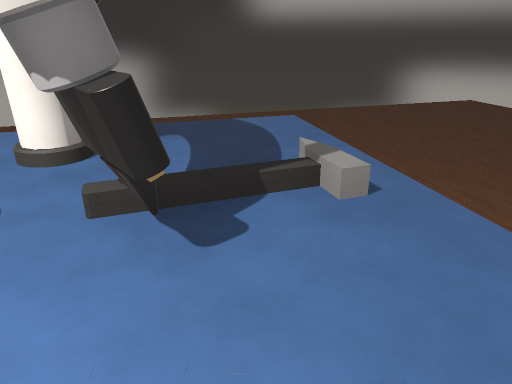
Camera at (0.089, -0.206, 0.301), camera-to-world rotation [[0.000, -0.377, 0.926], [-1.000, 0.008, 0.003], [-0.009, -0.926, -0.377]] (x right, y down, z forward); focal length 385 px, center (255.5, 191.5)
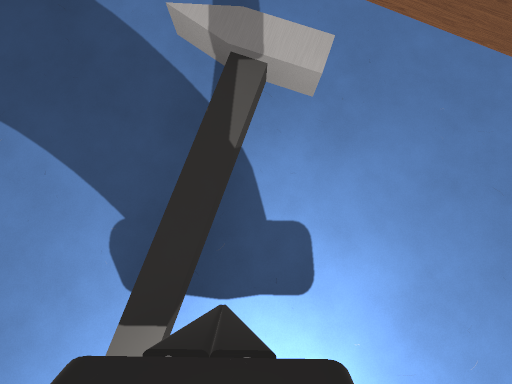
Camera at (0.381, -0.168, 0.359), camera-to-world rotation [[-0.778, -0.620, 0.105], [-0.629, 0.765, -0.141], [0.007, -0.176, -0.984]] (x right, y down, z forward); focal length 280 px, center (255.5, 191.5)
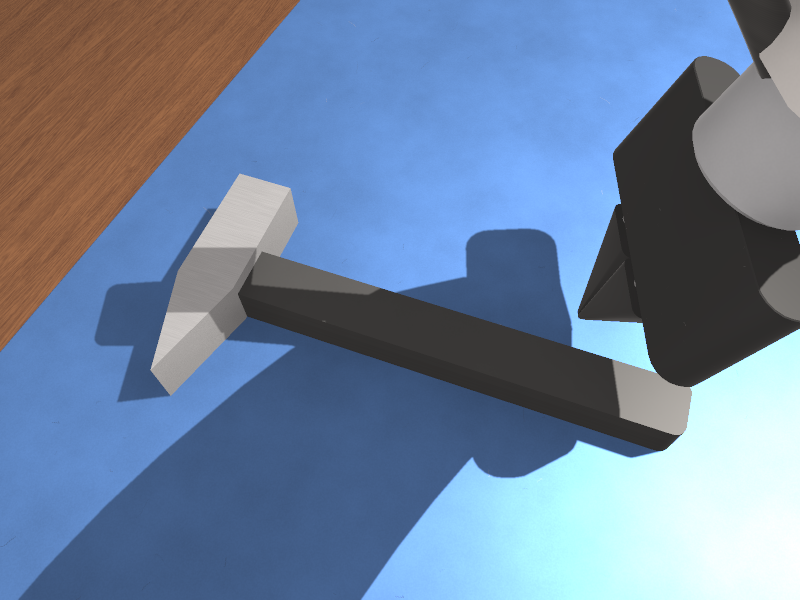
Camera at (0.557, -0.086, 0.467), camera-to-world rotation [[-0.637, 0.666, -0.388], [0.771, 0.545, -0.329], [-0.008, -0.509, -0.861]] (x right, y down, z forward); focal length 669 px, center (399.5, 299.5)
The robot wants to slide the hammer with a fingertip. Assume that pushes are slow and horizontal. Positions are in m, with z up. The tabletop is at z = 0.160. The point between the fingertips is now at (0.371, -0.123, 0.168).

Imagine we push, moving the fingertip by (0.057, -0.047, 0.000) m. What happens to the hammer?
It slides, and turns clockwise by about 10° (seen from above).
